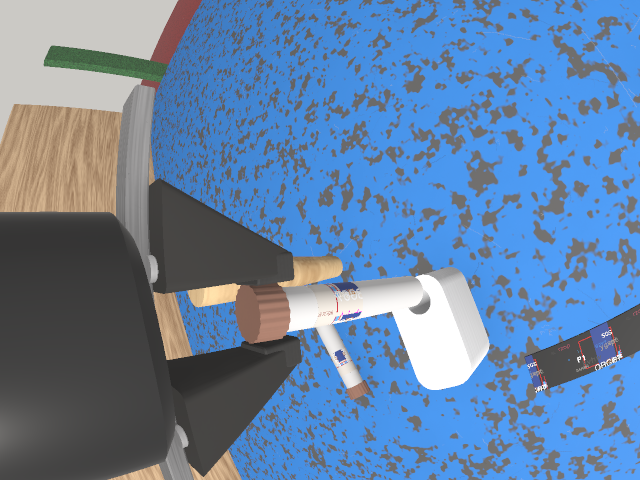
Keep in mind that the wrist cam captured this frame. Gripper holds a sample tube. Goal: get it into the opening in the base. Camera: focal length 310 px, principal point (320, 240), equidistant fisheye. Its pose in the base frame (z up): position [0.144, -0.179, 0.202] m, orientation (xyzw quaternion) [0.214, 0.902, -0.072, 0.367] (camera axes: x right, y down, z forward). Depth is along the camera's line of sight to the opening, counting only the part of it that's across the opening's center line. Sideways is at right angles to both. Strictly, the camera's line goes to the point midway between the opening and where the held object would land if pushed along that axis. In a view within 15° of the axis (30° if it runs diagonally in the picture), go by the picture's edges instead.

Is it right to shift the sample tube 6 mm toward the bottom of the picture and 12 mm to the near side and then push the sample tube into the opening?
No. That move goes the wrong way. Swing the sample tube's tail end 6.0° toward the bottom of the picture and 5.7° to the near side, pivoting on its tip. Move the sample tube 6 mm toward the bottom of the picture and 12 mm to the far side. Then slide it straight in.
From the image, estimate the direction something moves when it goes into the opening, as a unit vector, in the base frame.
[0.00, 0.00, -1.00]
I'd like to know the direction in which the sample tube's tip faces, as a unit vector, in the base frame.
[-0.10, 0.11, -0.99]
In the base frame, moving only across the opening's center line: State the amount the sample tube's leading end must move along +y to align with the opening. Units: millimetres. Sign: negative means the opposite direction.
6
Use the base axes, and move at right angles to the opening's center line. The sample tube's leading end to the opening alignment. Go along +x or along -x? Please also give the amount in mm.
+x, 12 mm
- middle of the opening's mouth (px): (418, 301)
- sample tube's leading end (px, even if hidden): (411, 291)
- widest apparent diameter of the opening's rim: 27 px
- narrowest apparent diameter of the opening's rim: 24 px
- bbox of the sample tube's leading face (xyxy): [400, 277, 422, 304]
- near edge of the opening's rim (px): (429, 296)
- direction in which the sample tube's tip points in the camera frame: [0.78, 0.03, 0.62]
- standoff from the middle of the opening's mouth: 24 mm
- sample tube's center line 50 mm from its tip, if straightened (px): (348, 312)
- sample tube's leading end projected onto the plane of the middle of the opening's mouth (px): (430, 284)
